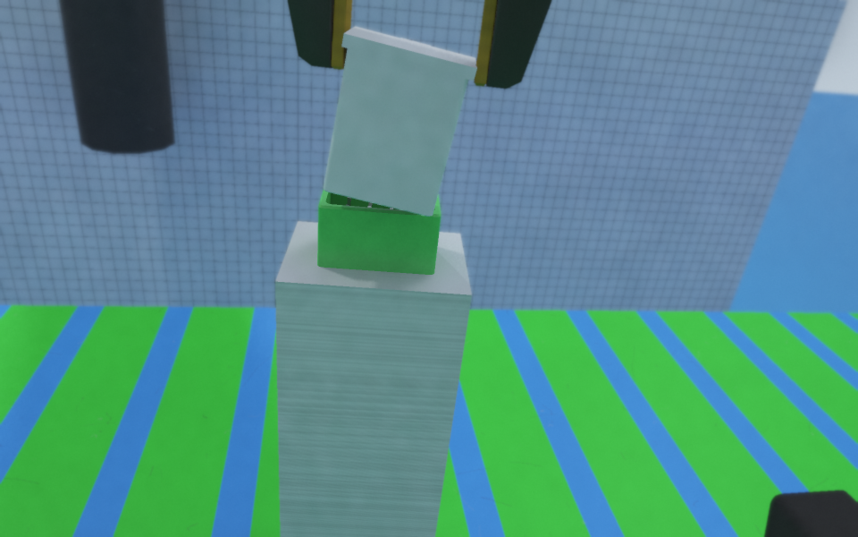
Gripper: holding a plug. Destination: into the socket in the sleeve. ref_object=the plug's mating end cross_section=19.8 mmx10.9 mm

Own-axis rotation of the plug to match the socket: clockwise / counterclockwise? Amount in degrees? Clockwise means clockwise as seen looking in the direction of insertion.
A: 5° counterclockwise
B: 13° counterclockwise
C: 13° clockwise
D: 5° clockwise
A
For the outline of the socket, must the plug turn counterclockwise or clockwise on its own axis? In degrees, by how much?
counterclockwise, 5°
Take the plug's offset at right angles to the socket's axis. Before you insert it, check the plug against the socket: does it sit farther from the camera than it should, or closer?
Closer
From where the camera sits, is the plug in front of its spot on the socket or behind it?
in front
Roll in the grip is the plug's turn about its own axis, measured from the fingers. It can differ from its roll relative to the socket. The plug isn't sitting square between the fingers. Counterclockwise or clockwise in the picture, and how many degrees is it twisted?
Counterclockwise, 3°
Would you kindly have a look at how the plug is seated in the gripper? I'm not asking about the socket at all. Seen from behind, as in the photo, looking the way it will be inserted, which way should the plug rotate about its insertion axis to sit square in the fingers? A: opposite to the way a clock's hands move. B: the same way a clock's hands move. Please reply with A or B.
B
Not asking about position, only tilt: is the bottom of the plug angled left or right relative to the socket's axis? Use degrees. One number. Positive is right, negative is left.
-8
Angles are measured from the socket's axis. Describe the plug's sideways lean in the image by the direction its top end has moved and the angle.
Right, 8°
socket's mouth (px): (381, 196)
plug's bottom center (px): (380, 194)
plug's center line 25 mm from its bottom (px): (411, 54)
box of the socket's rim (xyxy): [324, 181, 435, 212]
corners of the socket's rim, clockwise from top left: (331, 181), (432, 190), (435, 212), (324, 203)
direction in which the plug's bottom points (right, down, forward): [-0.23, 0.86, 0.45]
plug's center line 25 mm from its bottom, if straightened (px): (390, 51)
